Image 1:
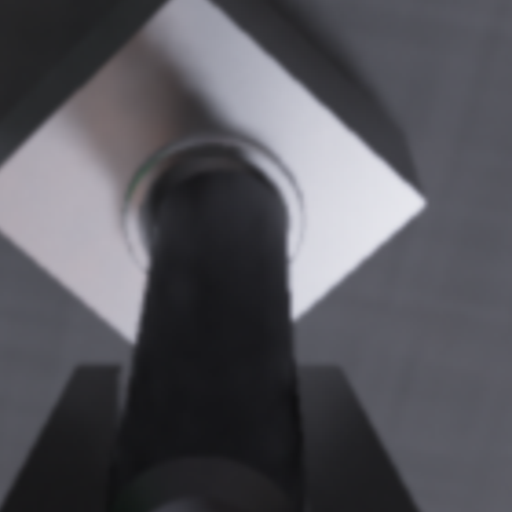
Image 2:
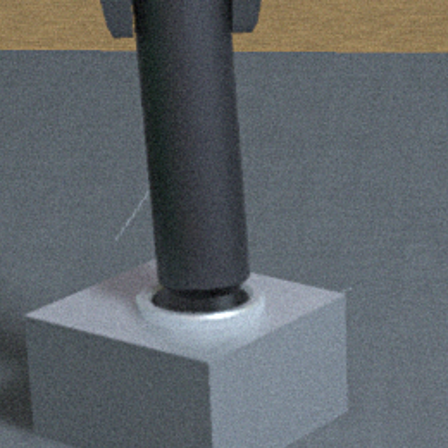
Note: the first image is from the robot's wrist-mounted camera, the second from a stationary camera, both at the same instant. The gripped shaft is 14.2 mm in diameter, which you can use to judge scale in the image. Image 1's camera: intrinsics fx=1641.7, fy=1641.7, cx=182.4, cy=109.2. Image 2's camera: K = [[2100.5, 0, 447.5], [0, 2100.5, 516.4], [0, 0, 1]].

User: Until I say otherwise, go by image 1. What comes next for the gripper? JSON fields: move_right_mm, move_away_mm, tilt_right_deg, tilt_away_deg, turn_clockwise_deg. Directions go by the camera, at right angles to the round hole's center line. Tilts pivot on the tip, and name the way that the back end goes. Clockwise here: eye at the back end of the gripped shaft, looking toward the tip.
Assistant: {"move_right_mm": -0.8, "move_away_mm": 0.0, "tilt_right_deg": 2, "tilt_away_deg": 5, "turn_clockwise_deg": 0}
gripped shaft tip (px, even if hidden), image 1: (221, 226)
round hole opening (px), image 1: (213, 223)
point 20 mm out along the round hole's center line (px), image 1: (214, 313)
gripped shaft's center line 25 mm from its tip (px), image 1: (216, 320)
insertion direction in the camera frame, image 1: [0.01, -0.37, 0.93]
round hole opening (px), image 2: (200, 294)
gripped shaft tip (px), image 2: (205, 290)
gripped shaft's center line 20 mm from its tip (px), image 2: (194, 160)
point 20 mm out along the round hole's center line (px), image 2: (194, 167)
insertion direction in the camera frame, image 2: [-0.01, 0.90, 0.44]
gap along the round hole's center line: 0.6 mm
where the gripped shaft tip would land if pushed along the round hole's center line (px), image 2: (205, 293)
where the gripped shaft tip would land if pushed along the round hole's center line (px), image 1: (221, 223)
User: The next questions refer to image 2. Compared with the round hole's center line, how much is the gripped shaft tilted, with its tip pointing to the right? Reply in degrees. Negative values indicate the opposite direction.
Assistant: 2
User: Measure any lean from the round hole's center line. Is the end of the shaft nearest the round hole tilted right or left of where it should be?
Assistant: right
